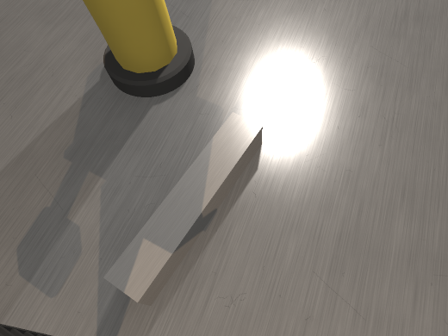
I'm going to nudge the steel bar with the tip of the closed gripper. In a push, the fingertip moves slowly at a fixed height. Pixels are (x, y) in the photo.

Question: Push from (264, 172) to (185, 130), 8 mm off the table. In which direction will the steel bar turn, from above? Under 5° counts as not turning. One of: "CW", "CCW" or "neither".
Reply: CCW
